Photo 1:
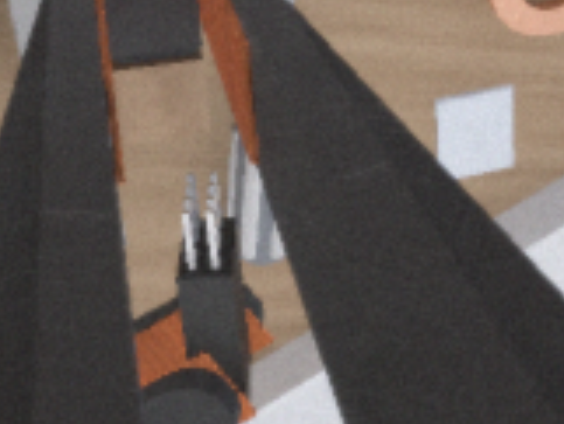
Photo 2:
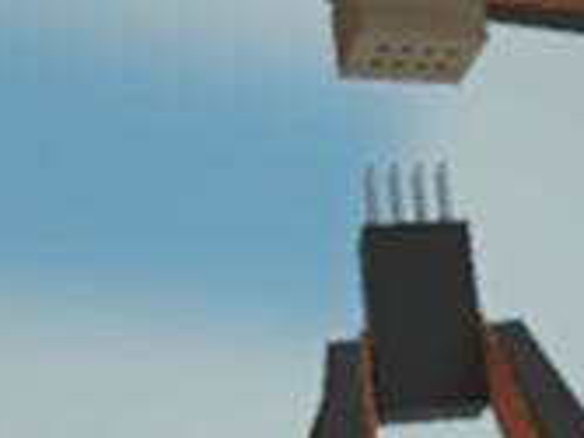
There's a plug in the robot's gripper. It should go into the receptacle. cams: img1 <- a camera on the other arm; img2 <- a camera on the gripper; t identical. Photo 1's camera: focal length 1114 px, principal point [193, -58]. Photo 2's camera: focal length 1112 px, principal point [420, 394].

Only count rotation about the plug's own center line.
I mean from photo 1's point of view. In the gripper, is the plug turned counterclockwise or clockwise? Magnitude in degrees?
8° counterclockwise
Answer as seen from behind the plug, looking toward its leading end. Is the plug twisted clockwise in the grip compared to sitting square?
yes
